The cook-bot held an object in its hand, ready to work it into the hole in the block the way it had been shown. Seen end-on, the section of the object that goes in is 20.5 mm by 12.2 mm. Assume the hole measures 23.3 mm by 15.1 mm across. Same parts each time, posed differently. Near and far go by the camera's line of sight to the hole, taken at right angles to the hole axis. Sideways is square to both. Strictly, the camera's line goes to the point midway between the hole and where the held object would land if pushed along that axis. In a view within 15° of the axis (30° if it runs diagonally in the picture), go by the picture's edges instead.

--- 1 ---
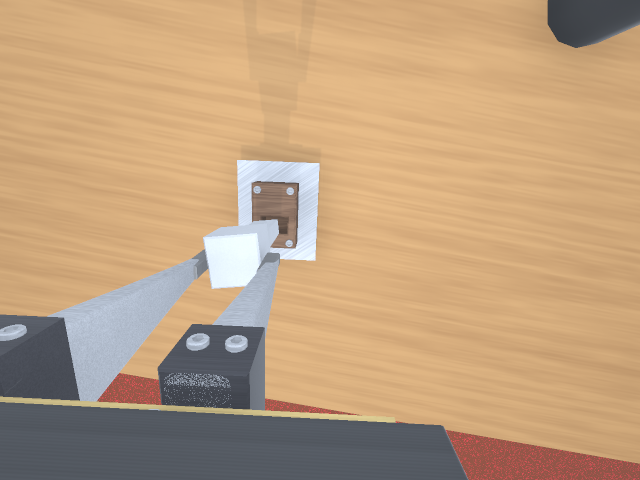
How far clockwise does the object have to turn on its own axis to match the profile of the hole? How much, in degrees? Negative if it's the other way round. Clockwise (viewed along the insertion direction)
7.2

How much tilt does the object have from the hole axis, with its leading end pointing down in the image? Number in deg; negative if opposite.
1.6
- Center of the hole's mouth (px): (274, 225)
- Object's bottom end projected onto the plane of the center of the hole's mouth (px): (268, 224)

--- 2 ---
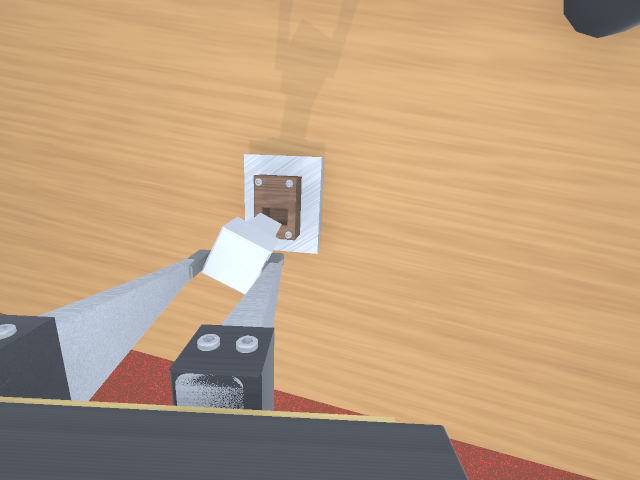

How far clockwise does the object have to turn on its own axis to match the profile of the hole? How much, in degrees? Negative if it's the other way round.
-26.7

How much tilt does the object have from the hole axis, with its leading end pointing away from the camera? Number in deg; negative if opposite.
6.3
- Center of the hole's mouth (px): (274, 216)
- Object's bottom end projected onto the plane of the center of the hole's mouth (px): (274, 220)

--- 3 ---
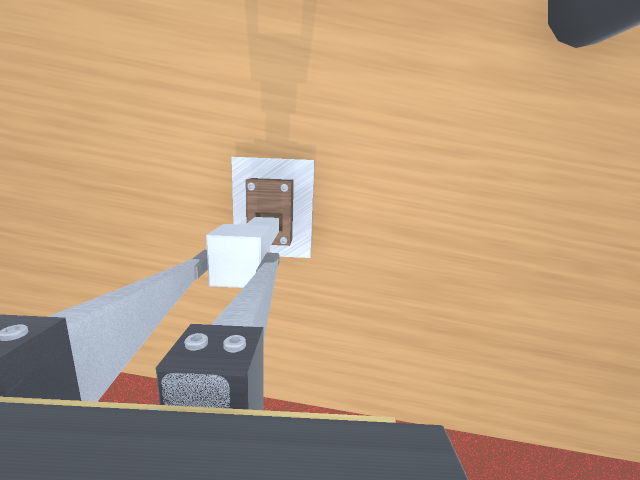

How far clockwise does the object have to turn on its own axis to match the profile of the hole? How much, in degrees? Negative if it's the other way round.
0.0

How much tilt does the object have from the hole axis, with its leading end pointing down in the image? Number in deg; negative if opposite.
0.0
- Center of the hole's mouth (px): (268, 222)
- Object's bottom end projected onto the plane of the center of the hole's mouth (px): (268, 222)

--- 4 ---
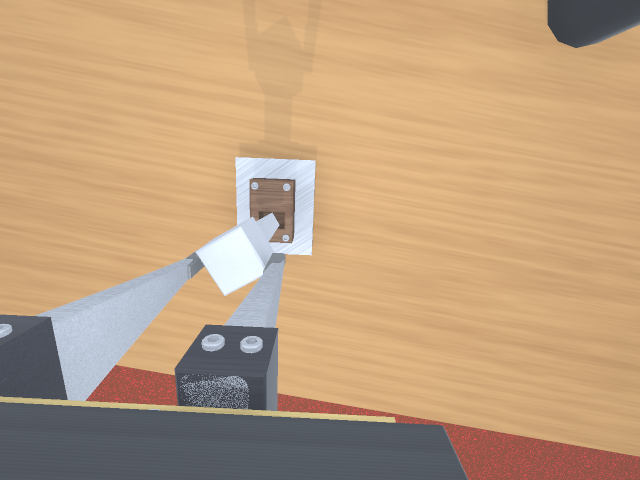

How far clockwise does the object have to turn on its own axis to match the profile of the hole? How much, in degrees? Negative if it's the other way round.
31.3

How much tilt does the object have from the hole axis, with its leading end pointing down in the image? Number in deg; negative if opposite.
0.0
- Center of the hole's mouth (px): (271, 220)
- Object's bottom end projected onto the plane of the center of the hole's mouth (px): (269, 220)

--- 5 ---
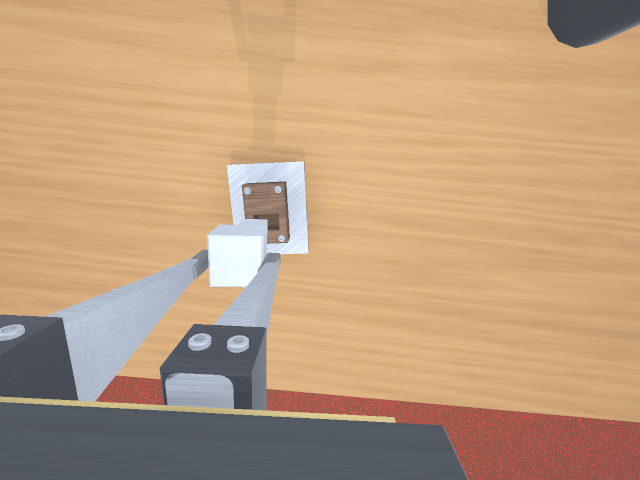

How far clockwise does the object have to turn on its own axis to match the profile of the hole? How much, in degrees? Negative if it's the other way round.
-4.9

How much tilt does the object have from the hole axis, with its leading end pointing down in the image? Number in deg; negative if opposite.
0.8
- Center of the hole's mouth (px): (266, 222)
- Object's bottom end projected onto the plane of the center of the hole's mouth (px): (261, 219)

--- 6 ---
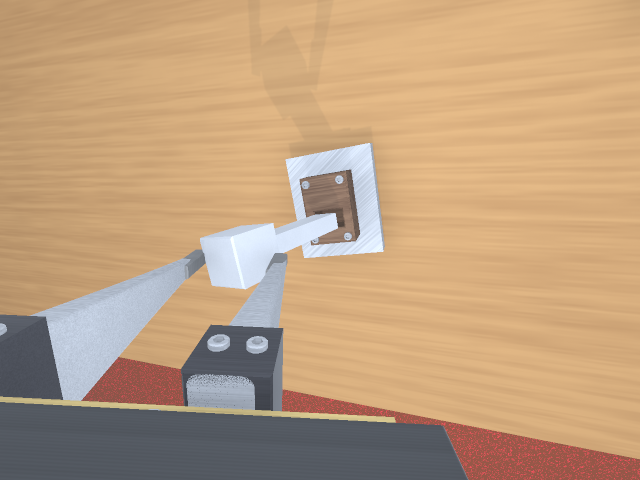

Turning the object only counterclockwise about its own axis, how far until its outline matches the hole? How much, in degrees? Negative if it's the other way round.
-1.2

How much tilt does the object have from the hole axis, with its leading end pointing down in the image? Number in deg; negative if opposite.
-2.3
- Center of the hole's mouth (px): (329, 219)
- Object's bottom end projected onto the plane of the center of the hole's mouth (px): (329, 218)

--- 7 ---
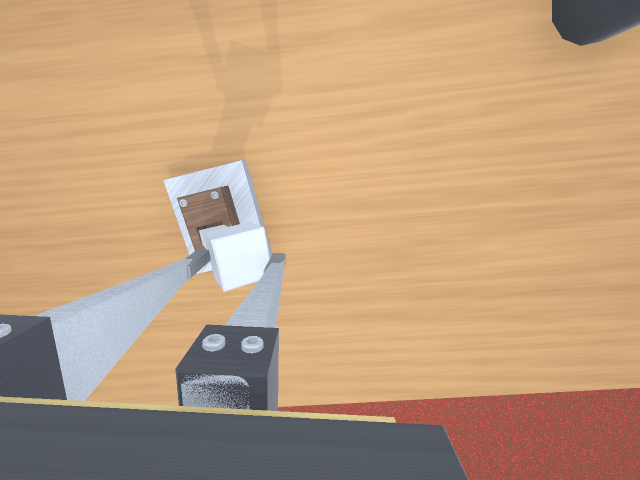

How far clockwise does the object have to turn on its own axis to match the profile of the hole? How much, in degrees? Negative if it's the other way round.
-4.0

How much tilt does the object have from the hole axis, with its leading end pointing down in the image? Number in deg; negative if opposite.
3.8
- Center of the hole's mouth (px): (211, 233)
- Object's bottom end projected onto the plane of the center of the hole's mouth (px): (218, 231)

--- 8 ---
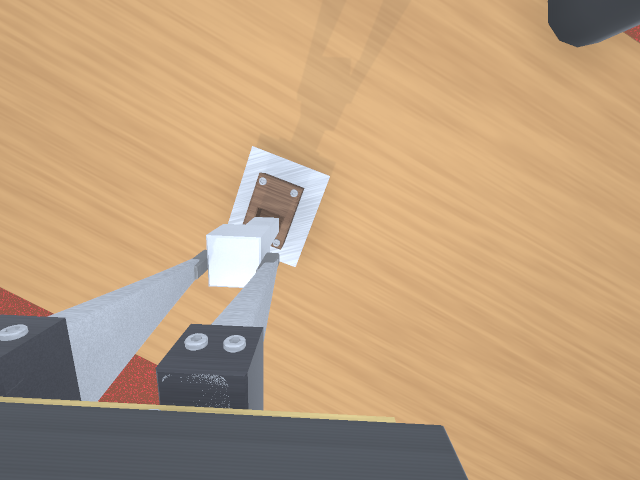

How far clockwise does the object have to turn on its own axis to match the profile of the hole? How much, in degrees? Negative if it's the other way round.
18.3

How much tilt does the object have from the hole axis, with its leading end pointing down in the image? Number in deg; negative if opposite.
-2.0
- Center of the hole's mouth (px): (267, 220)
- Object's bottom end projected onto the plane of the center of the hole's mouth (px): (268, 223)
